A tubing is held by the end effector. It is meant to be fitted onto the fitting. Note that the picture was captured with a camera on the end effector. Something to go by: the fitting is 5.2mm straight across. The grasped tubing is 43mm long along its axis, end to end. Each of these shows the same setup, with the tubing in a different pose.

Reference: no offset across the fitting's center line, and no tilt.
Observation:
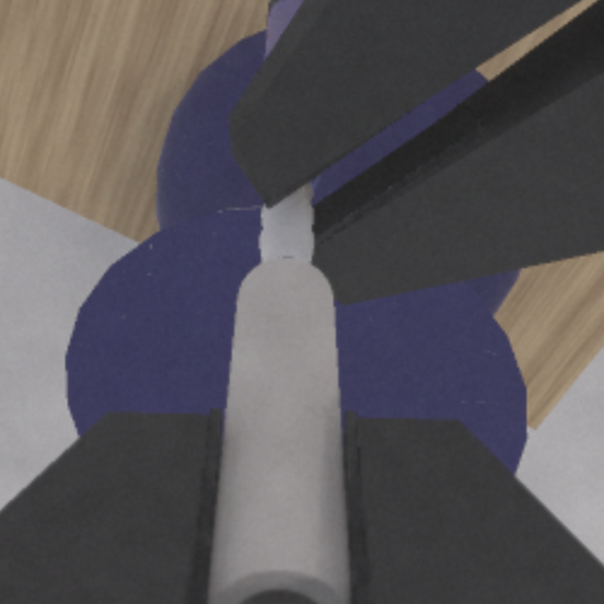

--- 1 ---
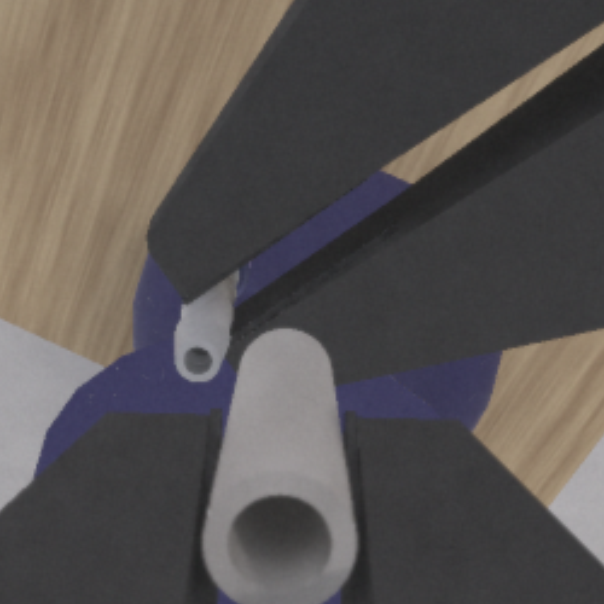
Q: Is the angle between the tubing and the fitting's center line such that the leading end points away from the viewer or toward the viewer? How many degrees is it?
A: 8.7 degrees away
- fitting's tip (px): (197, 361)

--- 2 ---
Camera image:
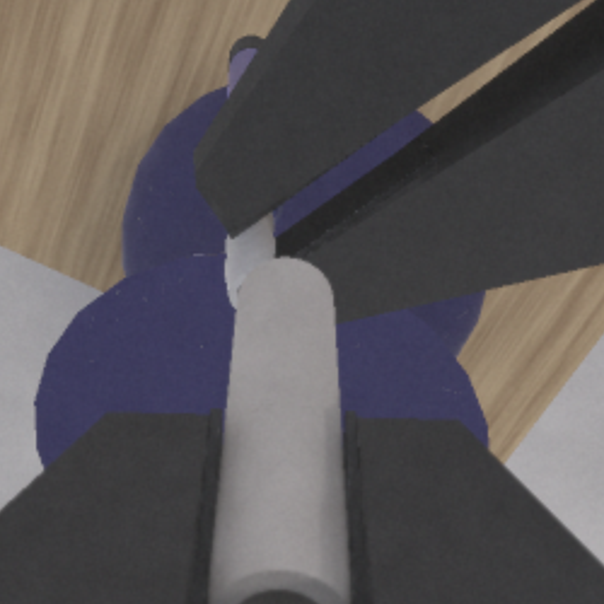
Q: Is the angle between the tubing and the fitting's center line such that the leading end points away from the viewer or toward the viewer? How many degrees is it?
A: 2.6 degrees toward
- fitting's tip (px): (250, 294)

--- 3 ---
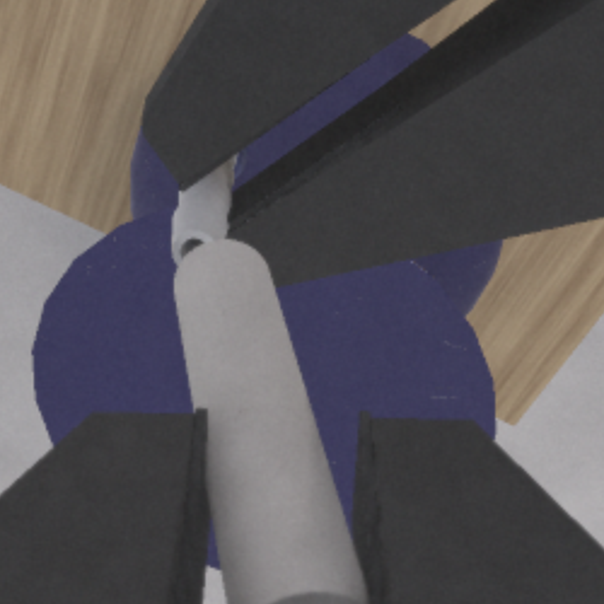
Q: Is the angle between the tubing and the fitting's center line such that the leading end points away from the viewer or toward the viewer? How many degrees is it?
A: 2.5 degrees toward
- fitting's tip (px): (194, 252)

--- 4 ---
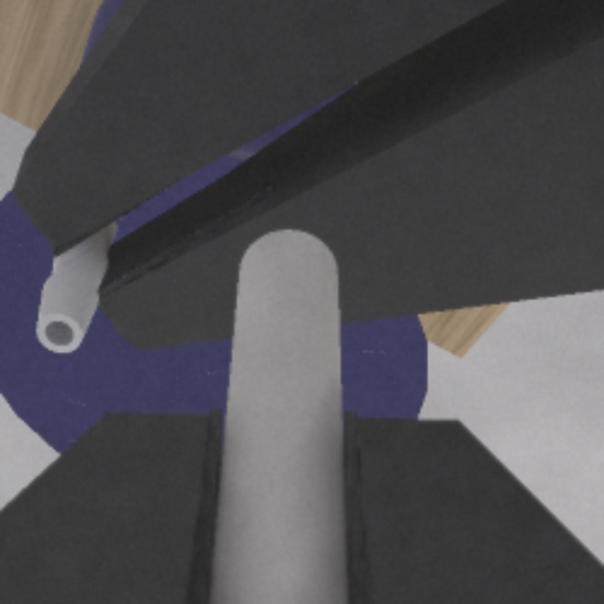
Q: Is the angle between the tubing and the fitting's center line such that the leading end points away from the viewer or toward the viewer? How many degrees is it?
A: 0.0 degrees
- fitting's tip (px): (59, 333)
